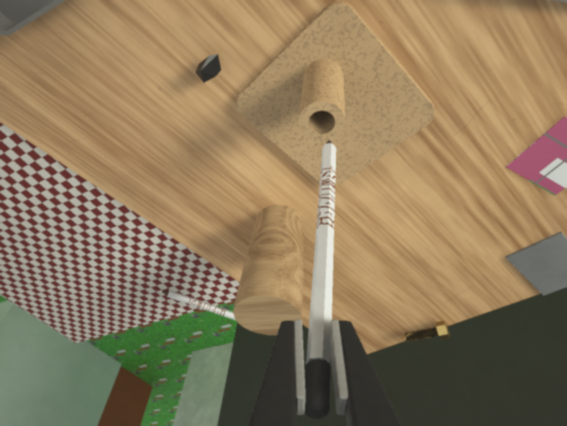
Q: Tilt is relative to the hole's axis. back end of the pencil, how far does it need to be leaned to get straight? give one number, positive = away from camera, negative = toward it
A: +4°

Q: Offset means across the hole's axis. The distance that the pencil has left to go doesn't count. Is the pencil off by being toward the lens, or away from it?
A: Away from the lens, 7.8 mm.

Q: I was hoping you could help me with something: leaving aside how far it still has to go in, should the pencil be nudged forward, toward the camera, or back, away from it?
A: forward

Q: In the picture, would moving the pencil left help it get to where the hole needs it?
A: Yes

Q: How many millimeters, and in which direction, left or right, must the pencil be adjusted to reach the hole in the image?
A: 4.3 mm, left

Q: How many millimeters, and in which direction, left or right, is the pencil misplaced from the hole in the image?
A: 4.3 mm, right
